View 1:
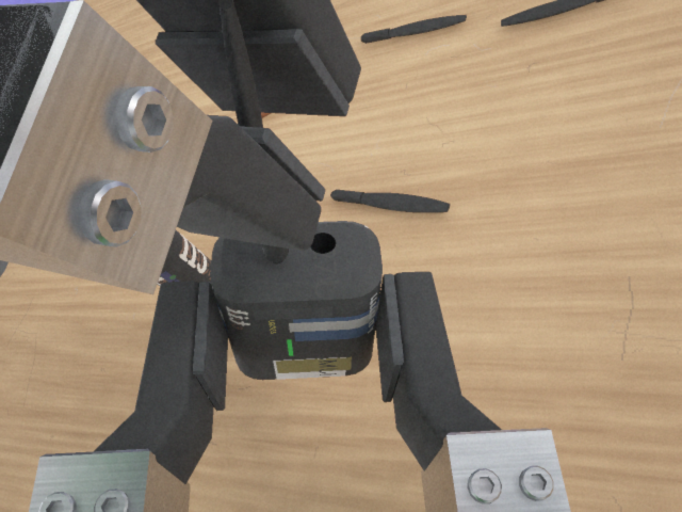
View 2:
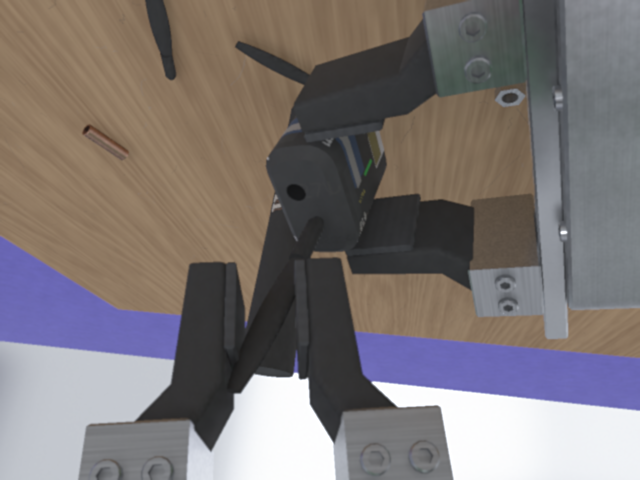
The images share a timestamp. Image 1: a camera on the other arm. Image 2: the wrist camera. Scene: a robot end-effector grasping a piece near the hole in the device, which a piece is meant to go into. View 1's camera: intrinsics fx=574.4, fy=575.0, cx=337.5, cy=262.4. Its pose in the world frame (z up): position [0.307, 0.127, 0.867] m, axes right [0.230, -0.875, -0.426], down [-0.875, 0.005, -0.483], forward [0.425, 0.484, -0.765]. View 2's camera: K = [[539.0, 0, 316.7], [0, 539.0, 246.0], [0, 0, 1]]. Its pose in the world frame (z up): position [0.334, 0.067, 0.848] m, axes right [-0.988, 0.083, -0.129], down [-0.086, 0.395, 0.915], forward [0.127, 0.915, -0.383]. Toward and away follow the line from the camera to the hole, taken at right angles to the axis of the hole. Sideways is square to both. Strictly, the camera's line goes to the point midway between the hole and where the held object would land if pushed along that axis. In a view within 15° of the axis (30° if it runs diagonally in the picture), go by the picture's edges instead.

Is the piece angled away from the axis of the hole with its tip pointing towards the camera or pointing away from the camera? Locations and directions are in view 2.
Towards
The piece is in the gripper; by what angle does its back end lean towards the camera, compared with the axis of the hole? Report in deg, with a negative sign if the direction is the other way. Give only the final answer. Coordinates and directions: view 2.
-3
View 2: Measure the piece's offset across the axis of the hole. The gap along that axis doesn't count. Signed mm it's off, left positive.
-8.1 mm
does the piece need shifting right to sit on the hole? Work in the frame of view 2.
no
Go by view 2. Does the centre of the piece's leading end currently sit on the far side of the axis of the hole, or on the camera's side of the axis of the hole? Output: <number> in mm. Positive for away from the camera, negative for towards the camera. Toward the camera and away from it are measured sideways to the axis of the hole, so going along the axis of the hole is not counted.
4.5
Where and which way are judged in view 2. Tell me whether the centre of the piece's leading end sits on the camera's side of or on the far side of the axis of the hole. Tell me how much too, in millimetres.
Far side, 4.5 mm
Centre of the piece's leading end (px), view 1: (277, 258)
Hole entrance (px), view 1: (322, 243)
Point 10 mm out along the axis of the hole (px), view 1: (321, 209)
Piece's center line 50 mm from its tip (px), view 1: (226, 4)
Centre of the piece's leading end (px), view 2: (318, 220)
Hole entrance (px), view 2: (296, 192)
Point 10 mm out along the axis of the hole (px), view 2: (281, 217)
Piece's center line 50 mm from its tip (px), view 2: (234, 390)
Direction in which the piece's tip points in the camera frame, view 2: [0.32, -0.68, 0.65]
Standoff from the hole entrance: 0.2 mm
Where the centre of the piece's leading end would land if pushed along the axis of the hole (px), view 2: (318, 219)
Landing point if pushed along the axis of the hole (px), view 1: (277, 258)
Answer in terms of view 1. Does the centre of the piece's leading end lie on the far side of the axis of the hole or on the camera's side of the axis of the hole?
Camera's side
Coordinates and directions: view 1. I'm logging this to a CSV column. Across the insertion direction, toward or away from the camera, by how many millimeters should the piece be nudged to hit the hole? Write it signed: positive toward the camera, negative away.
-2.9
